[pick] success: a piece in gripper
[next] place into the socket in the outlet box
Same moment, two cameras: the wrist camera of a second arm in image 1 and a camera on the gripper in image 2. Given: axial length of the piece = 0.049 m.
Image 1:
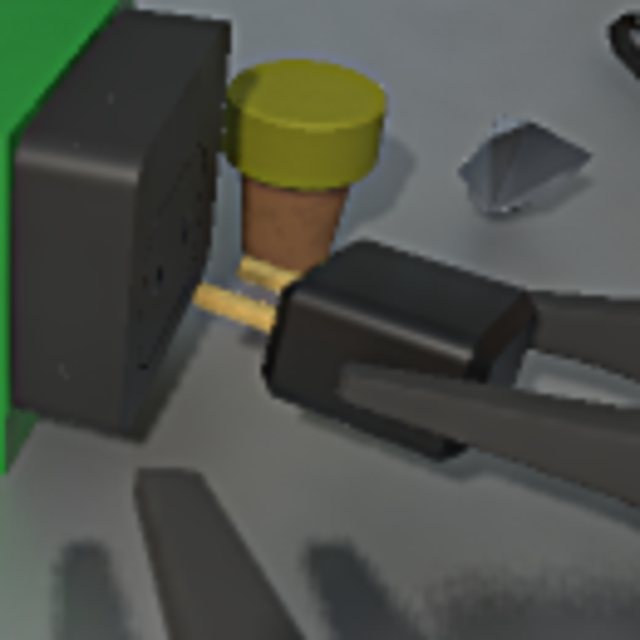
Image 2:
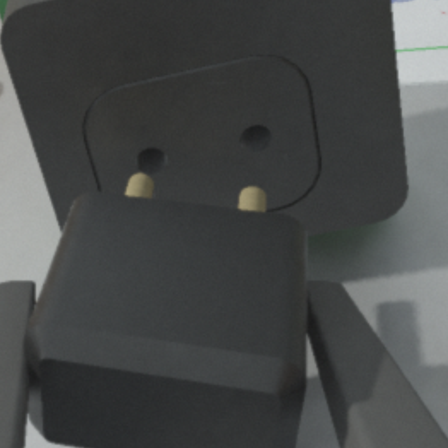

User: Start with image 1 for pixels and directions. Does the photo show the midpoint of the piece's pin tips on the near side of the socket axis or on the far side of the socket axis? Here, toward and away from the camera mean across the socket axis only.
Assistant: Near side

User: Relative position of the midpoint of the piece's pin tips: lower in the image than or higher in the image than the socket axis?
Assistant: Lower

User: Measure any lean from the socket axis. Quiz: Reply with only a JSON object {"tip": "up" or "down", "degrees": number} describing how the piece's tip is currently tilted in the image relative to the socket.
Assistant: {"tip": "up", "degrees": 8}

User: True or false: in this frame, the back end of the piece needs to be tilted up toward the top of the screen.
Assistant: True

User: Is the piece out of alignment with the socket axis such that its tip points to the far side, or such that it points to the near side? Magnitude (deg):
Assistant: 10° to the far side

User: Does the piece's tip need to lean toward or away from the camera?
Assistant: It needs to lean toward the camera.

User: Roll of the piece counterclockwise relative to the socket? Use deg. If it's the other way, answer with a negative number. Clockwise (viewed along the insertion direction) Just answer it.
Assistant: -14

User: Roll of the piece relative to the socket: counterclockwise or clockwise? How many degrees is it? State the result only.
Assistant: 14° clockwise
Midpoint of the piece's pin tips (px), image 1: [220, 279]
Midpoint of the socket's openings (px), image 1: [172, 254]
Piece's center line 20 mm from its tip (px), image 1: [327, 317]
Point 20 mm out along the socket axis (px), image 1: [284, 277]
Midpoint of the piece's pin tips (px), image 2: [196, 188]
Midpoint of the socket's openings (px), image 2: [203, 150]
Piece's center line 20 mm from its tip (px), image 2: [183, 266]
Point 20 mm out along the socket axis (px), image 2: [217, 213]
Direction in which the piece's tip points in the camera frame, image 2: [0.21, -0.53, 0.82]
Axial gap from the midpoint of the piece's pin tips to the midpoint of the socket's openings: 9.4 mm
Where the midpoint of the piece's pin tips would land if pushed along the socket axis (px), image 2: [191, 160]
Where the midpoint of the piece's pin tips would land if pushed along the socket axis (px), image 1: [168, 269]
